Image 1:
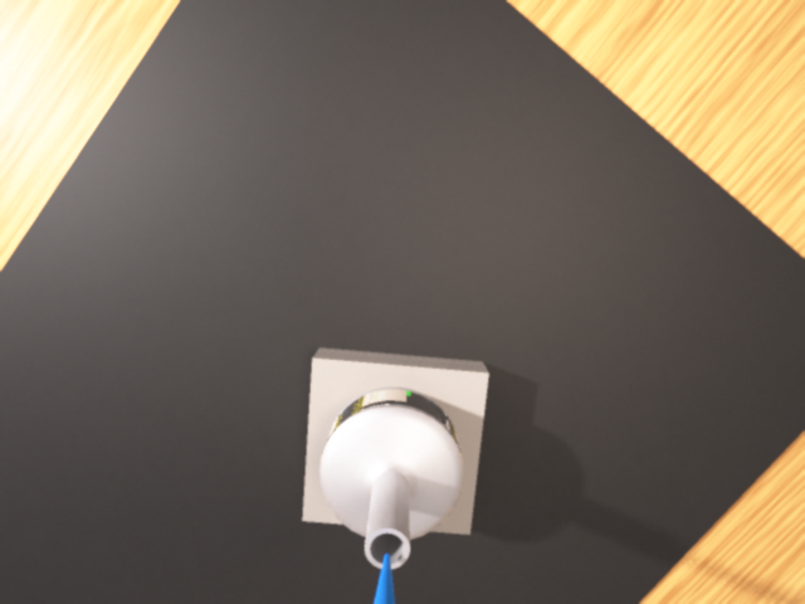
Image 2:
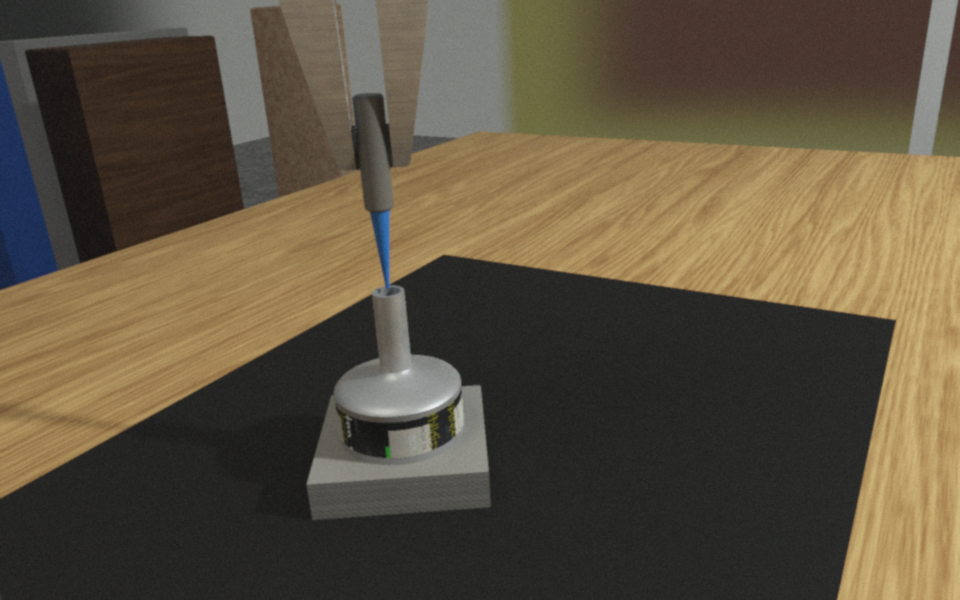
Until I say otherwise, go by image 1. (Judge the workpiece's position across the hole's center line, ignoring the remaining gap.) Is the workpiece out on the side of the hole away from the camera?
Yes
